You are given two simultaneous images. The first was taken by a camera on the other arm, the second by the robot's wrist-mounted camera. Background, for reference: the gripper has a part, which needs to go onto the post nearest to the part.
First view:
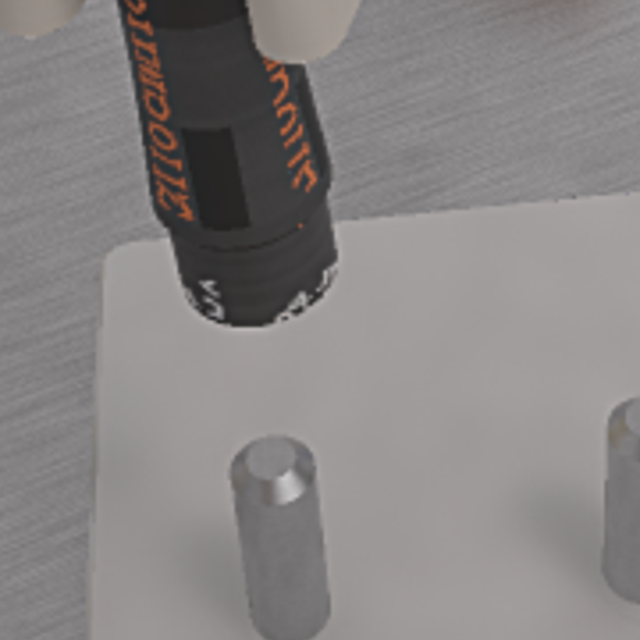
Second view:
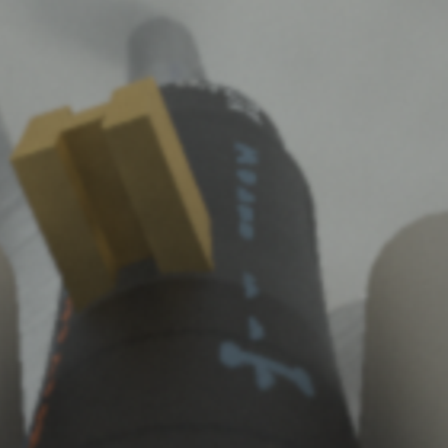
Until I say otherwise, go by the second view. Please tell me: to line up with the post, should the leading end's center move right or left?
left

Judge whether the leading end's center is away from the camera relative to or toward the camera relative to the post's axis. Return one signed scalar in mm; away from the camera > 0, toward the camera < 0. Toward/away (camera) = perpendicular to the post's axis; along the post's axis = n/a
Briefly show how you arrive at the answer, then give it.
The second view: leading end at x=191, y=171, post at x=170, y=108
The first view: leading end at x=260, y=269, post at x=271, y=458
Let g be the gap along the axis, d the offset away from the second view's camera, and s the offset to the right in the second view
s ≈ 0.9 mm
In the second view it looks 5.6 mm out along the axis: 0.27 g + 0.96 d - 0.01 s = 5.6
In the first view it looks 18.8 mm out along the axis: 0.62 g - 0.76 d - 0.2 s = 18.8
Solving: g = 28.1 mm, d = -2.1 mm
Answer: -2.1

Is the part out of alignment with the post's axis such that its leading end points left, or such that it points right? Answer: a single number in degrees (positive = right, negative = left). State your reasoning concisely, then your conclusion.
Leading end at x=191, y=171
30 mm back along its center line: x=191, y=333
If it were straight, that would be at x=223, y=331
The difference has a component of 31.8 px left
At about 17.3 px/mm, that's 31.8 / 17.3 = 1.8 mm
Its tail end leans asin(1.8 / 30) = 3° that way, so its leading end points right
Answer: +3
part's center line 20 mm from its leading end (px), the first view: x=230, y=126
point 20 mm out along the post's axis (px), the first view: x=255, y=338
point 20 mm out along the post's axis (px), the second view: x=179, y=165
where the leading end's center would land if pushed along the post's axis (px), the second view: x=175, y=89
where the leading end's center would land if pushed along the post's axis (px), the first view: x=282, y=444

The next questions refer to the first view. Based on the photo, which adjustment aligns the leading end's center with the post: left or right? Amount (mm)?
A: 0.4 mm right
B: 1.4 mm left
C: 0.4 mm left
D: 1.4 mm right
B

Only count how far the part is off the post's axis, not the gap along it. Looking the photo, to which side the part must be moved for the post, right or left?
Left
